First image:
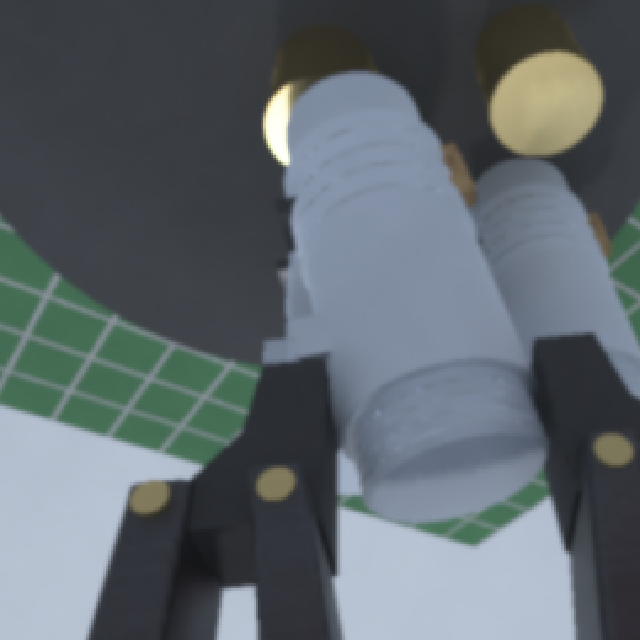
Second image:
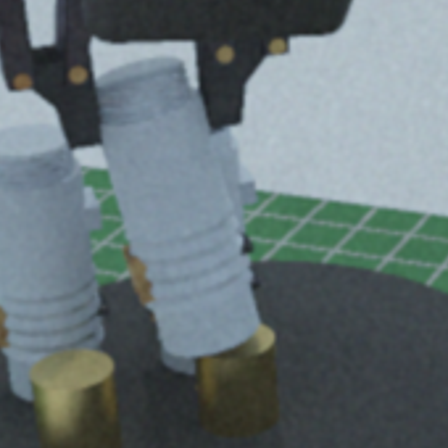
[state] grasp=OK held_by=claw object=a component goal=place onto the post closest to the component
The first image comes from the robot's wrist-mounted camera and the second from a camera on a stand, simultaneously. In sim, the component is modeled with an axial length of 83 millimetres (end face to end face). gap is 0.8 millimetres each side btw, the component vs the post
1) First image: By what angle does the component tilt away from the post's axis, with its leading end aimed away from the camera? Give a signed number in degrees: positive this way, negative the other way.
-6
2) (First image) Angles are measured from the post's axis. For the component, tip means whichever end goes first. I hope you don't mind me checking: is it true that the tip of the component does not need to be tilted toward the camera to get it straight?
Yes
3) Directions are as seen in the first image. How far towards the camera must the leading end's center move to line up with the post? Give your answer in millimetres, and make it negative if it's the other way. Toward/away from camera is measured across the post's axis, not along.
-1.1
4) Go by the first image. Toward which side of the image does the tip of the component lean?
Left
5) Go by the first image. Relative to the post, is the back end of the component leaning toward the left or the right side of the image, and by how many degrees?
Toward the right side, 10 degrees
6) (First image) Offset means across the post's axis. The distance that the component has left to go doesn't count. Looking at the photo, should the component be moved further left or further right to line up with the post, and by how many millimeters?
Further left, 6.2 mm
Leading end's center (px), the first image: x=352, y=133
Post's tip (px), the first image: x=323, y=129
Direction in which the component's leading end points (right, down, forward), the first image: [-0.24, -0.75, 0.62]
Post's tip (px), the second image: x=233, y=339
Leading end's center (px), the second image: x=212, y=334
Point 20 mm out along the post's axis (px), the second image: x=228, y=279
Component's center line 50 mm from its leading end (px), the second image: x=167, y=179
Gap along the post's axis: 3.0 mm
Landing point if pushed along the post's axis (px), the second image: x=212, y=343
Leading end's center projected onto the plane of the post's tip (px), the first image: x=352, y=126
